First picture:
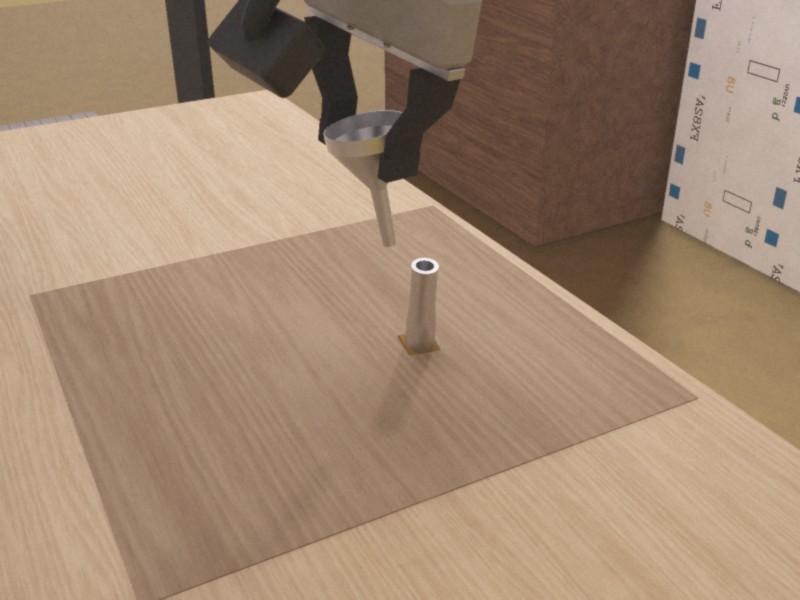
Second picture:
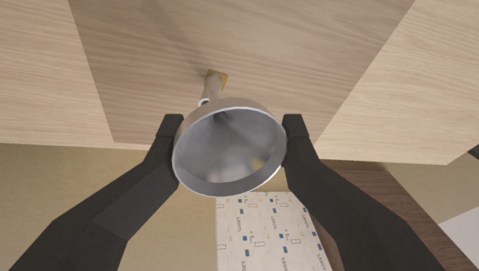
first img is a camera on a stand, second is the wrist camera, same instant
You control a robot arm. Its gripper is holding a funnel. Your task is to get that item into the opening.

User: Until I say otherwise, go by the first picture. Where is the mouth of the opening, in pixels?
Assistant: [425, 265]
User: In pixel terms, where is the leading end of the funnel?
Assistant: [389, 243]
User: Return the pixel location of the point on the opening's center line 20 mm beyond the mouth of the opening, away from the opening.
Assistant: [426, 241]
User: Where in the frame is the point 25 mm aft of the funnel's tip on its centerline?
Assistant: [383, 210]
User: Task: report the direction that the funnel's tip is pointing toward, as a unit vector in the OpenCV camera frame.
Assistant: [0.17, 0.86, 0.49]
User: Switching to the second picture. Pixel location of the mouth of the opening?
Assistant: [207, 106]
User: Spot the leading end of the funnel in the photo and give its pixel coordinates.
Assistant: [213, 94]
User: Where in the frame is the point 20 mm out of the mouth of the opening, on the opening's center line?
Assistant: [204, 116]
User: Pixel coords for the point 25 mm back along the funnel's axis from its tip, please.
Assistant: [217, 106]
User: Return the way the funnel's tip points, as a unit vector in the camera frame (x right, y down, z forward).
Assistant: [-0.24, -0.55, 0.80]
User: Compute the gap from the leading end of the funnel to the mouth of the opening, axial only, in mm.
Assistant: 22.2
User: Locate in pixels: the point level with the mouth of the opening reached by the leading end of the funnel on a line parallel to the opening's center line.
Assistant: [215, 84]
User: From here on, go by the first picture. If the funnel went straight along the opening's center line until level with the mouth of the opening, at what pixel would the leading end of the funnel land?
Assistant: [388, 270]
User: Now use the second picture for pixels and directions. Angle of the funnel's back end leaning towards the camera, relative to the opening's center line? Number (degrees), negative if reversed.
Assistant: +8.9
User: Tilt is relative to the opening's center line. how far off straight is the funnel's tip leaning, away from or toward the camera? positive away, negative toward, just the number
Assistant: +8.9°
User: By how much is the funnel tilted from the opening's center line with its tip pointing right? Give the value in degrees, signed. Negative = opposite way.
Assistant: -11.4
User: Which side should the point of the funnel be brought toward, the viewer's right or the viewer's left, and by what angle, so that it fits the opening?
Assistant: The viewer's right, 11.4°
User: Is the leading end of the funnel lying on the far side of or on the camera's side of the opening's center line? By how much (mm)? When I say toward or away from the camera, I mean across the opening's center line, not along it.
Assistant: 26.2 mm to the camera's side
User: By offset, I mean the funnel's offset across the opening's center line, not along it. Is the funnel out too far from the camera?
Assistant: No
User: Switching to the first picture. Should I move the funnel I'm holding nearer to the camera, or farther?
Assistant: I should move it farther.
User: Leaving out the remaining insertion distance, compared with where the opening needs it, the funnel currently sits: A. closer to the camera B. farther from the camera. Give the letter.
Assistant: A
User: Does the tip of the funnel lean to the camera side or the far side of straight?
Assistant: It leans to the camera side, by 7.2°.
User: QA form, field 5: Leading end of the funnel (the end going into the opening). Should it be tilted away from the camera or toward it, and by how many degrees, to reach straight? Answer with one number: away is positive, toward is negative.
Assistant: 7.2°
